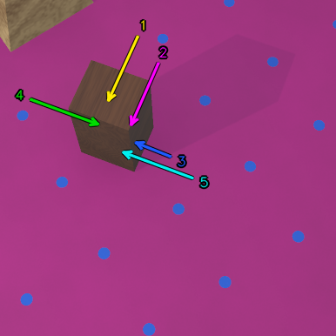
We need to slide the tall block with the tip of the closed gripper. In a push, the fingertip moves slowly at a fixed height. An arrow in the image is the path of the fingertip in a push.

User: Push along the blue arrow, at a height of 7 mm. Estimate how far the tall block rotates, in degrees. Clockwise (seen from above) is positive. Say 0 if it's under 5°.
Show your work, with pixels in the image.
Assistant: The push goes from [170, 156] to [136, 142].
In the image, it goes mostly left.
The center of mass is at [113, 118]. Projected to the push's height, it's at [116, 135].
The push's line passes through the center of mass.
Pushing left, through the center of mass, slides it with almost no turn.
Answer: 0
